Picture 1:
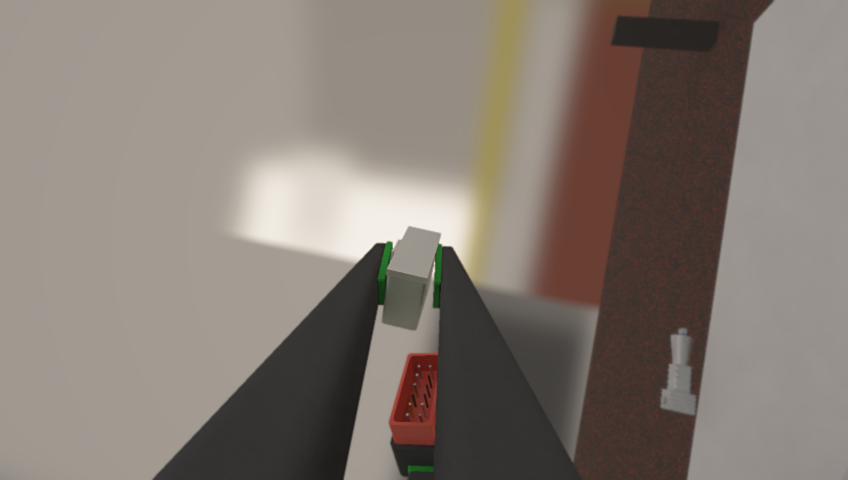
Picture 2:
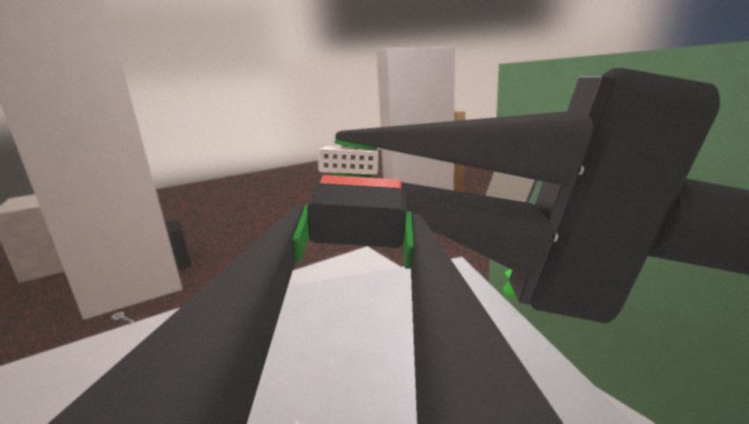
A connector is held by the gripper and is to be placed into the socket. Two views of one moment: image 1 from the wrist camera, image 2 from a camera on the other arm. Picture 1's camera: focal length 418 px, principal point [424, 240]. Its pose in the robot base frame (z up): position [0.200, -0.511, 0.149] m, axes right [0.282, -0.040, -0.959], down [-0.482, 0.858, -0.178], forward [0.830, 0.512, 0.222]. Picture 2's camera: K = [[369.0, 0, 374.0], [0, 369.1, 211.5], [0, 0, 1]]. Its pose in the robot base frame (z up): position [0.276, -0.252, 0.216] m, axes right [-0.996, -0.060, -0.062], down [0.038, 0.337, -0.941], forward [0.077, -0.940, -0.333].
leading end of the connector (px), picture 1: [407, 301]
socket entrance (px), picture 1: [418, 385]
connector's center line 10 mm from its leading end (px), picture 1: [412, 275]
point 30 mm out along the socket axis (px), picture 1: [400, 315]
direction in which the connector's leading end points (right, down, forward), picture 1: [-0.16, 0.88, 0.45]
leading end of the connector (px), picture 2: [348, 161]
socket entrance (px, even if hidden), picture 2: [361, 192]
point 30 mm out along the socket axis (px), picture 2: [366, 161]
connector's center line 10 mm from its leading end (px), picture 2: [349, 159]
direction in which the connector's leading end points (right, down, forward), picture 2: [0.02, 0.24, -0.97]
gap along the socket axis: 29.2 mm
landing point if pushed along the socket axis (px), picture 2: [340, 192]
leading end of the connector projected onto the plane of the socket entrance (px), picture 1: [424, 367]

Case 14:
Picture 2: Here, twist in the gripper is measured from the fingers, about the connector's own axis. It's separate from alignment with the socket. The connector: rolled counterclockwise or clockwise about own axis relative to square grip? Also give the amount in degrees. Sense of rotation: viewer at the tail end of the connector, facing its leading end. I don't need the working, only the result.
7° clockwise

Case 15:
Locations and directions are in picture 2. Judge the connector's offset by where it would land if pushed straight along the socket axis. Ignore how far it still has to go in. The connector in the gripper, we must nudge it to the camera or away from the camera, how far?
To the camera, 1.7 mm.

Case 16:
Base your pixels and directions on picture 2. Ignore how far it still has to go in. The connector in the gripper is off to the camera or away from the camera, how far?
Away from the camera, 1.7 mm.

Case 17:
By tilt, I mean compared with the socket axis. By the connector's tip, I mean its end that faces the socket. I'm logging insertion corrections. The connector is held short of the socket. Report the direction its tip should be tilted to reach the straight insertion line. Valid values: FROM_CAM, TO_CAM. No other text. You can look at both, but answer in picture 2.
FROM_CAM

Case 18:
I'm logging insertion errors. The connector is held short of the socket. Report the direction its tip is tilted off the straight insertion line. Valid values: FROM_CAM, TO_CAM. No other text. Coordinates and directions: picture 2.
TO_CAM
